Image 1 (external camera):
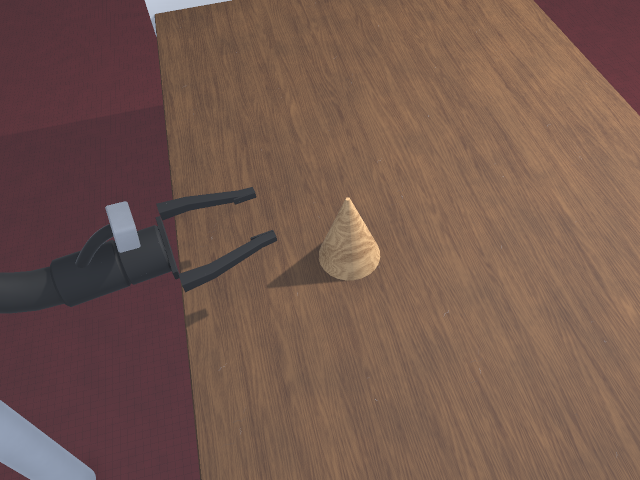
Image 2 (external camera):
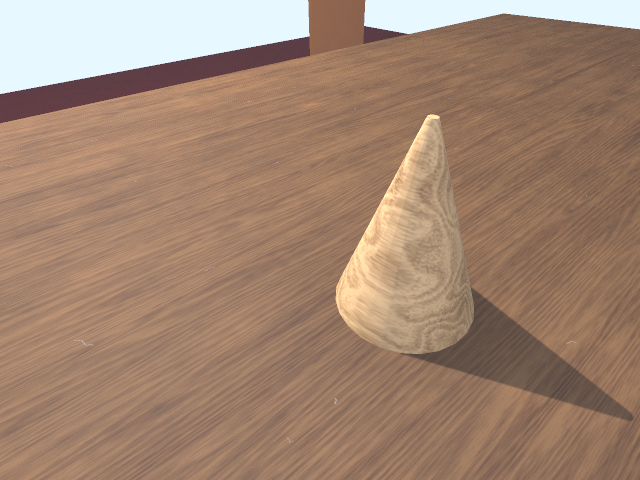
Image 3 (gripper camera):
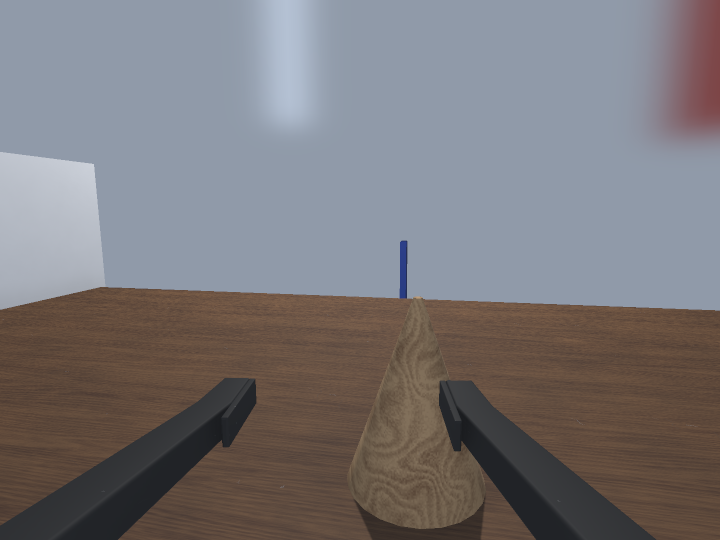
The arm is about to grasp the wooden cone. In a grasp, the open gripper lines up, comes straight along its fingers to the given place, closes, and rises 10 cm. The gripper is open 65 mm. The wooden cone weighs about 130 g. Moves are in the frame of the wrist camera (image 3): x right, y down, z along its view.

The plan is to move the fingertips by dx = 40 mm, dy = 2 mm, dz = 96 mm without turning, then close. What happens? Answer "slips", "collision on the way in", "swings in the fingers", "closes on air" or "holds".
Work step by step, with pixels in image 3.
Open fingertips: (365, 346) and (476, 347)
Their height above the table: 83 mm
Way in: clear.
The fingers overlap it by 15 mm from their tips.
Width at the pads: 28 mm
Once gripped, the pads press on it about 20° from head-on.
Weight: about 130 g
Center of mass: (415, 431)
The pads can hold that.
Answer: holds
